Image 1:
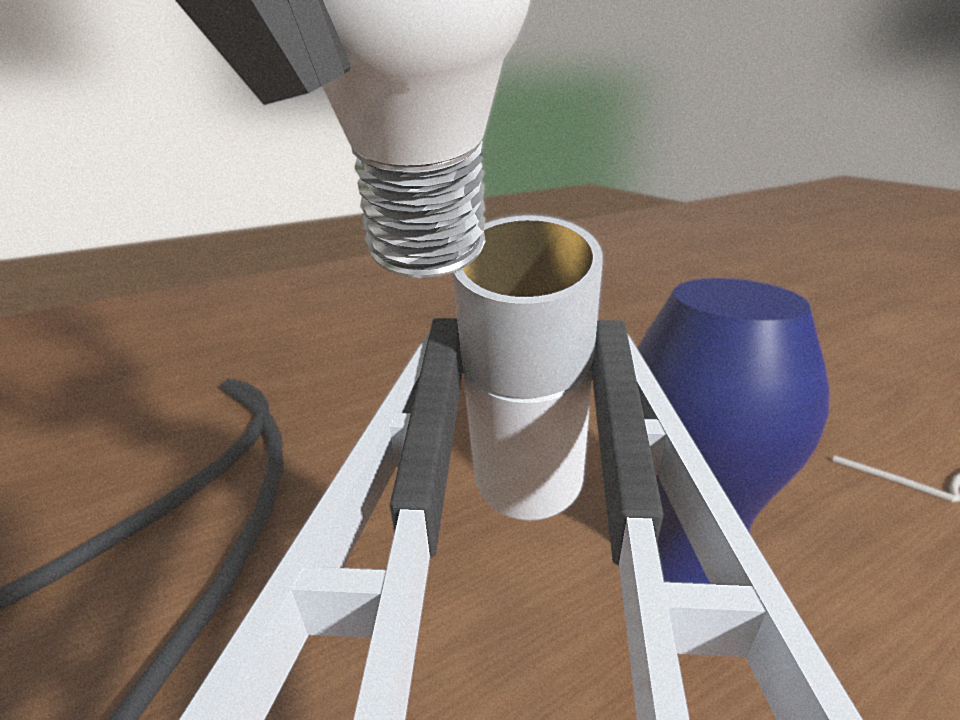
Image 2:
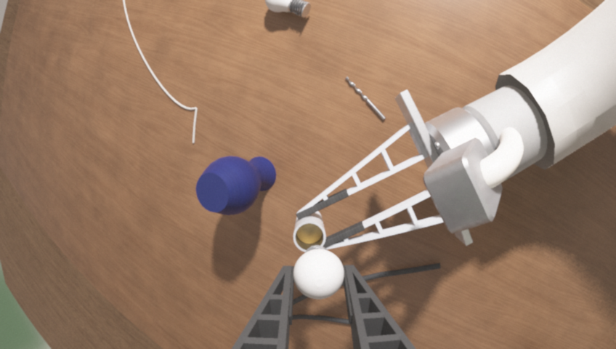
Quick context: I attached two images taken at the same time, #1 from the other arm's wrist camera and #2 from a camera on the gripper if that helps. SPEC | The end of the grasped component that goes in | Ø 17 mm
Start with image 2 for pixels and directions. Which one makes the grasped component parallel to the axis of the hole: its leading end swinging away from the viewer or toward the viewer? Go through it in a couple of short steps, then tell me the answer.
If it were straight, the grasped component would be seen about 19° from end-on
It's seen about 16° from end-on
Its rear end leans 19 - 16 = 3° toward the viewer, so its leading end points away from the viewer
Final answer: toward
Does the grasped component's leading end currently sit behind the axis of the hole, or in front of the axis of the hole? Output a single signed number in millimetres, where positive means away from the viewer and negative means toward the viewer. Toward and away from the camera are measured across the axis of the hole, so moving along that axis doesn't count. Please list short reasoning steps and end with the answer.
Image 2: leading end at (317, 257), hole at (309, 237)
Image 1: leading end at (426, 244), hole at (526, 255)
Let g be the gap along the axis, d the offset away from image 2's camera, and s the offset to the right in image 2
s ≈ 4.2 mm
In image 2 it looks 13.3 mm out along the axis: 0.26 g + 0.97 d - 0.04 s = 13.3
In image 1 it looks 1.9 mm out along the axis: 0.82 g + 0.24 d - 0.52 s = 1.9
Solving: g = 1.0 mm, d = 13.6 mm
Final answer: 13.6
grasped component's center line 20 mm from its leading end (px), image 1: (414, 107)
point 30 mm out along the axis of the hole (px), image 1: (523, 24)
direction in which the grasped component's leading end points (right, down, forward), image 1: [0.02, 0.70, 0.71]
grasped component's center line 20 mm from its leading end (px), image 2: (317, 266)
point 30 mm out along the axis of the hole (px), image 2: (309, 250)
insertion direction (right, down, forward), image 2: [0.00, -0.06, 1.00]
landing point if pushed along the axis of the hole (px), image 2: (317, 256)
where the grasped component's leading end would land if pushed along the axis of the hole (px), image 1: (427, 250)
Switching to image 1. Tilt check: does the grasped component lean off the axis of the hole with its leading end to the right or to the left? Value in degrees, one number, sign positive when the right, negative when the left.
-2
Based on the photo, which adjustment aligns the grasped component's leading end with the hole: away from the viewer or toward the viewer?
toward
